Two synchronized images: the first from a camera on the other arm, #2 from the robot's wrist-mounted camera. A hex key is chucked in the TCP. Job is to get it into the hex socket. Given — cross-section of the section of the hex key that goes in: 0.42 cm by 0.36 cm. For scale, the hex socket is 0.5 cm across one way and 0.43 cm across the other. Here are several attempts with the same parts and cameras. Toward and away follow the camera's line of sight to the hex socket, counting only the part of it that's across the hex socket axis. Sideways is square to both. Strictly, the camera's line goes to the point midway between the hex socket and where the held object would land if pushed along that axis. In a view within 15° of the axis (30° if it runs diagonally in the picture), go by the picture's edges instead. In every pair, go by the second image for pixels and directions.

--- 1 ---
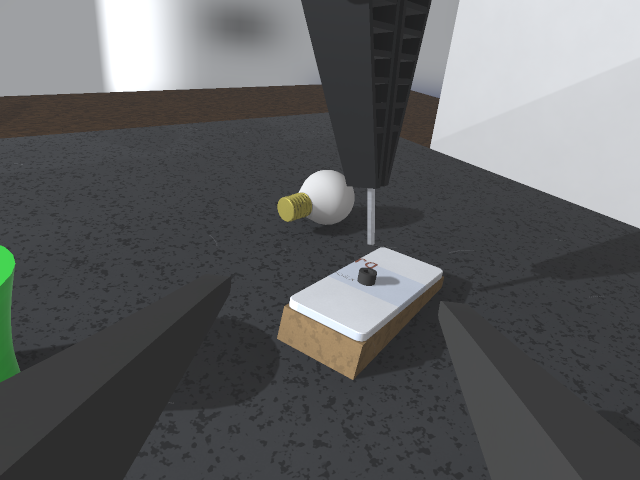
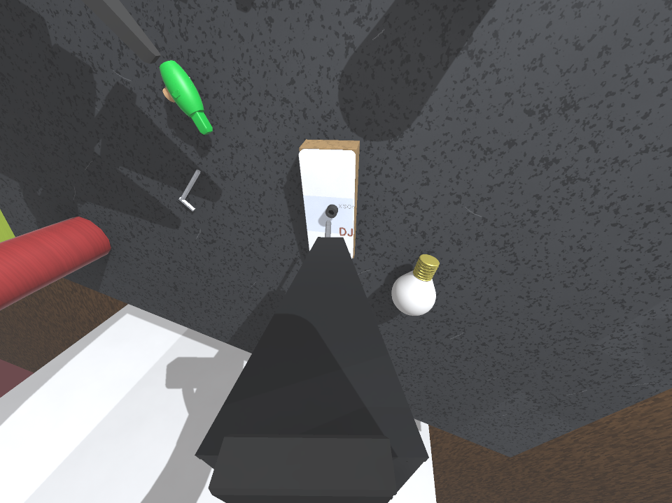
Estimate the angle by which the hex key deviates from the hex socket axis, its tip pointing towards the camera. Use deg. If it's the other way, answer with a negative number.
-5.0

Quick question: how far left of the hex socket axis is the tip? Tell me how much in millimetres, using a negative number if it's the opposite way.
-1

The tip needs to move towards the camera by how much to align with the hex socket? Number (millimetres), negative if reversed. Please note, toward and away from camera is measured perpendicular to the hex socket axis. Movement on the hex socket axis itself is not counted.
-1
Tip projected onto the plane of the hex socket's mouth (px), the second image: (332, 213)
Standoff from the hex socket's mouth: 15 mm

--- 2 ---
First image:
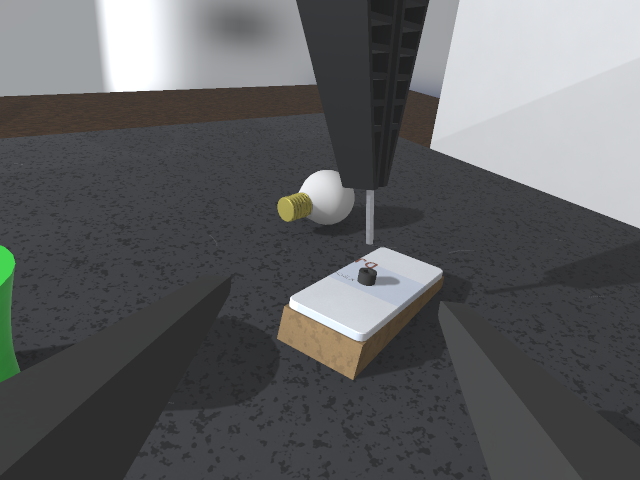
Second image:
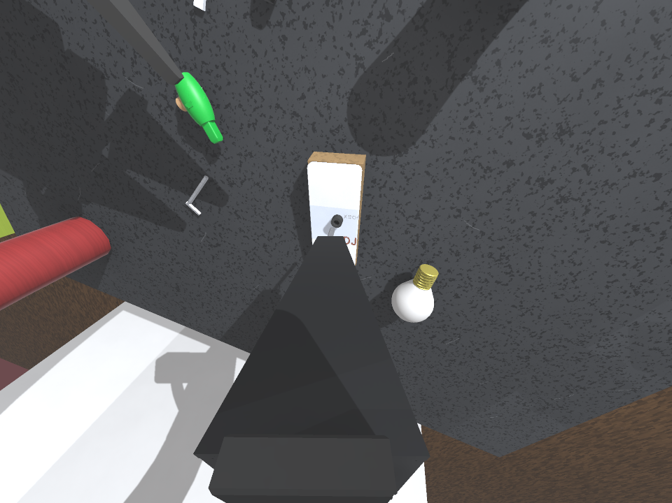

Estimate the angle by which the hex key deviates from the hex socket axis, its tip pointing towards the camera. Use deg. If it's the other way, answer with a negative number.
-10.8

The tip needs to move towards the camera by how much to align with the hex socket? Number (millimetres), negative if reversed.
-4
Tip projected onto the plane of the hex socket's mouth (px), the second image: (337, 218)
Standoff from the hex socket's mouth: 17 mm

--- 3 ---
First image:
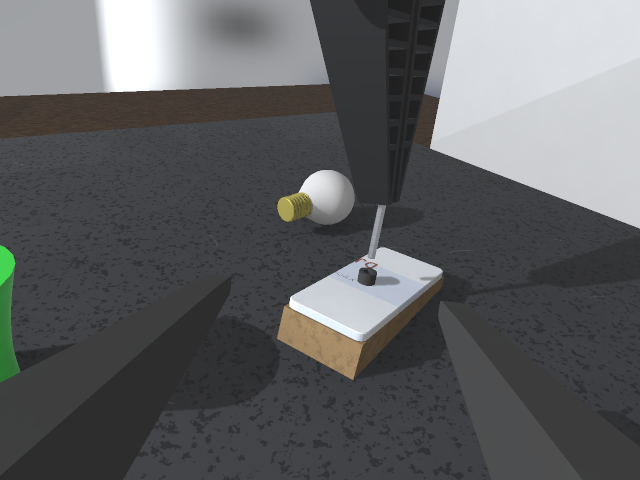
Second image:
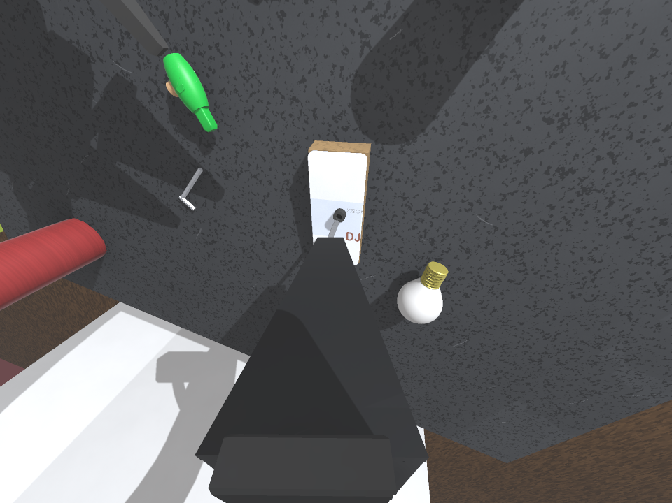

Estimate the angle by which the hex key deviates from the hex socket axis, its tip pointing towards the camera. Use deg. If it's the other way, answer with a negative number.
0.0

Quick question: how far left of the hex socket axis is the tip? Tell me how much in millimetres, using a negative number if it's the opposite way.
0

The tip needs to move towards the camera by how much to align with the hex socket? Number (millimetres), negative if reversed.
0
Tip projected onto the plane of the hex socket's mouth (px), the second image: (338, 217)
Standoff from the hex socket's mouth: 8 mm

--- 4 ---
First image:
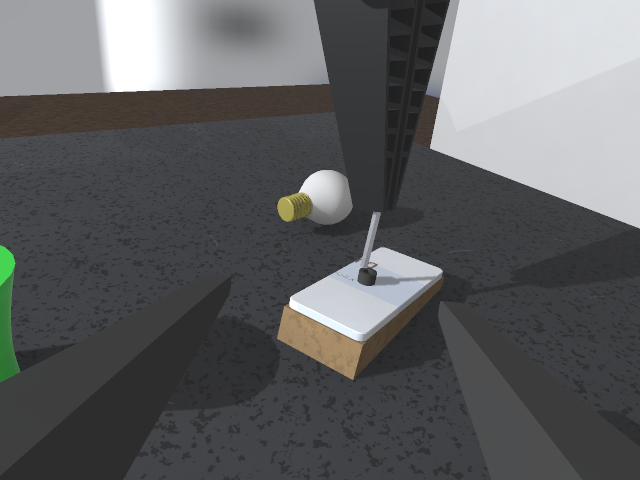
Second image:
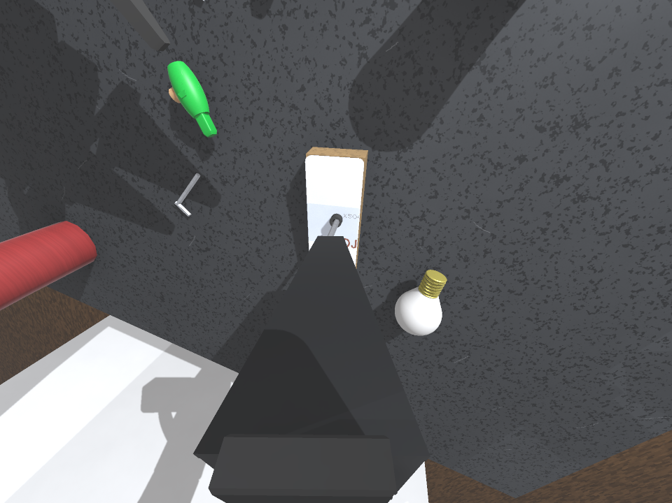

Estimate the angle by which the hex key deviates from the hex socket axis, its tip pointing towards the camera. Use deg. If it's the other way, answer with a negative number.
+4.6

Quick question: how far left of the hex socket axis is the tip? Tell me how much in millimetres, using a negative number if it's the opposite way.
-1

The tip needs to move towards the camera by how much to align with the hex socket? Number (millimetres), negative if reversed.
-3
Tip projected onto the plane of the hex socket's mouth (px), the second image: (337, 219)
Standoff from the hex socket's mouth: 3 mm
